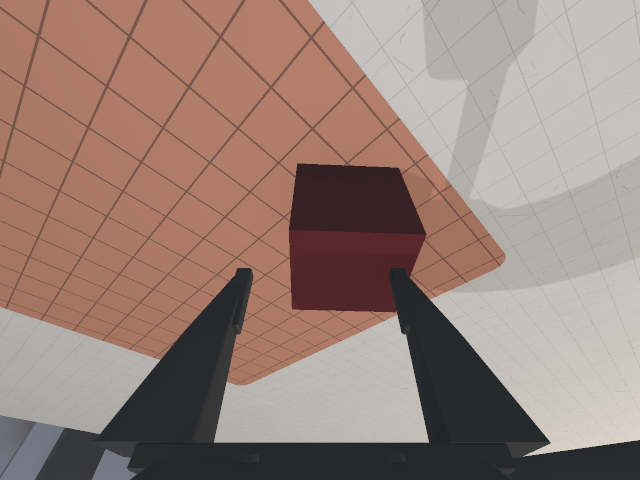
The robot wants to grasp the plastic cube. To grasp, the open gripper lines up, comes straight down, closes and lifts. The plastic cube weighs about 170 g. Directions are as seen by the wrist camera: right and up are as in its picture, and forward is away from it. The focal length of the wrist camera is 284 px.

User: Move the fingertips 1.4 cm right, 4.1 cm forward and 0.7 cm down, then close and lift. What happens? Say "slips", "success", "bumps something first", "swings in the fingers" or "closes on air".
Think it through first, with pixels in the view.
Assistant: Open fingertips: (291, 275) and (395, 275)
Their height above the table: 3.2 cm
Way in: clear.
The fingers overlap it by 2.5 cm from their tips.
Width at the pads: 5.6 cm
Once gripped, the pads press on it head-on.
Weight: about 170 g
Center of mass: (346, 237), 2.8 cm horizontally from the middle of where it's gripped
The pads can hold that.
Answer: success

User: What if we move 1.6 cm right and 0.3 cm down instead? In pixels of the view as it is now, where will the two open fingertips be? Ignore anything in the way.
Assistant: (286, 278) and (422, 278)

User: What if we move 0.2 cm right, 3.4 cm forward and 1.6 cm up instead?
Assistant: (270, 238) and (378, 238)

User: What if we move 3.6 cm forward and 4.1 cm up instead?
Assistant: (267, 196) and (374, 196)

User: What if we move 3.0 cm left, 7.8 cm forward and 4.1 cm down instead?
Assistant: (237, 315) and (323, 315)

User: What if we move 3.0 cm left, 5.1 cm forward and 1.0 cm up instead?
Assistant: (224, 248) and (323, 248)
